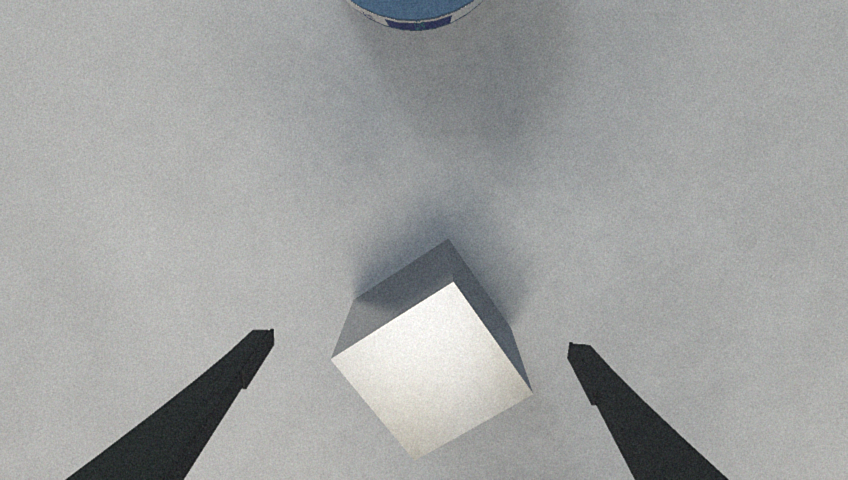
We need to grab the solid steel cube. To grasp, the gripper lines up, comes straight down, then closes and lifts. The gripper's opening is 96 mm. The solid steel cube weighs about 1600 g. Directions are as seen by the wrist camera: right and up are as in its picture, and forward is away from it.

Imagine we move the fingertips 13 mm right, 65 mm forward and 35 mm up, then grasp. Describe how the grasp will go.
The fingers miss it, and close on air.

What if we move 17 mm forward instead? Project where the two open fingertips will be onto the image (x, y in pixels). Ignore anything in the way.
(288, 327) and (554, 339)

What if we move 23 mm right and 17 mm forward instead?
(352, 327) and (618, 339)

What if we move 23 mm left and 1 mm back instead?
(203, 337) and (499, 350)

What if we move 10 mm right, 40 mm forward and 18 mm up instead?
(328, 272) and (562, 282)
